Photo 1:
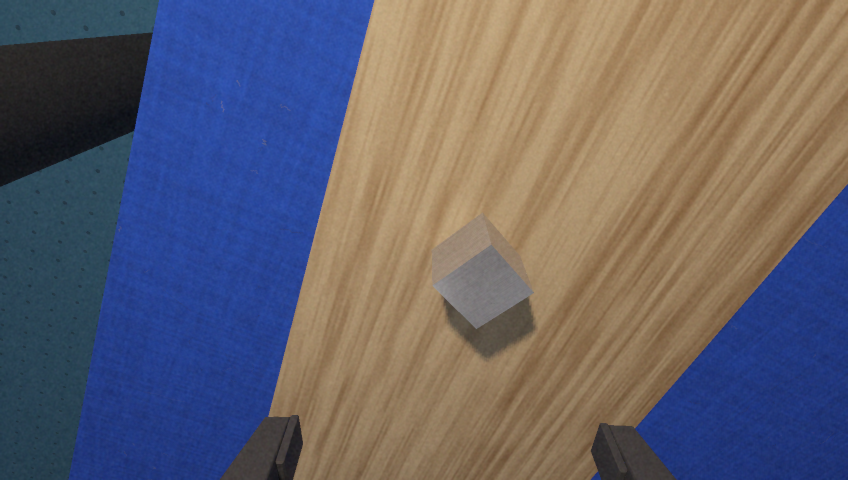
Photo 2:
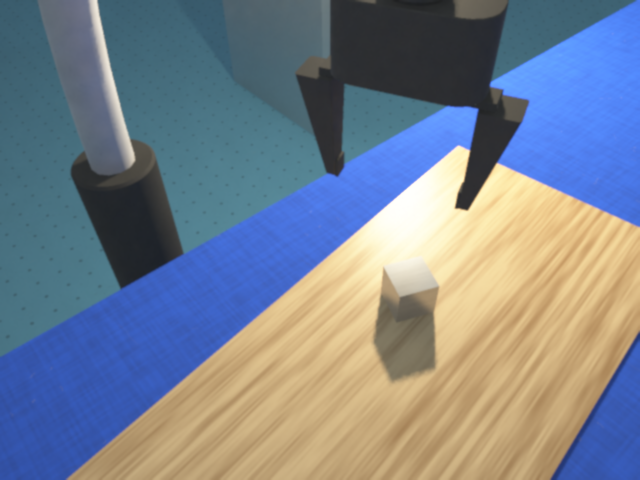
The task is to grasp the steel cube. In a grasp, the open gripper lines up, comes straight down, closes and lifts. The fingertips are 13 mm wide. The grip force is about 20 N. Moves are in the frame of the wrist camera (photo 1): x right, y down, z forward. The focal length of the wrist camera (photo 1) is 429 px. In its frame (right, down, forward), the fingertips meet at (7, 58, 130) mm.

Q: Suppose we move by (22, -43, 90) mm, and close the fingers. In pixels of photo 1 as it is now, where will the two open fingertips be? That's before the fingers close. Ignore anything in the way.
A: (395, 267) and (568, 272)

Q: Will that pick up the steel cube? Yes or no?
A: Yes

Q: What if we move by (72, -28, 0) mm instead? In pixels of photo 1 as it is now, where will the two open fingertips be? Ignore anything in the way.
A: (539, 337) and (831, 345)

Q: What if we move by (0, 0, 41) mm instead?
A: (330, 383) and (553, 389)

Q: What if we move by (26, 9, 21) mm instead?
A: (392, 427) and (644, 434)

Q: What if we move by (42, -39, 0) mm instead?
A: (441, 299) and (733, 307)

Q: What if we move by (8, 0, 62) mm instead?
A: (358, 367) and (556, 372)

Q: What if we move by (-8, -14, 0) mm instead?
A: (273, 383) and (567, 390)

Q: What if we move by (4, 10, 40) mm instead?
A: (340, 409) and (564, 415)

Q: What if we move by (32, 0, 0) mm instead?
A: (407, 429) and (699, 436)
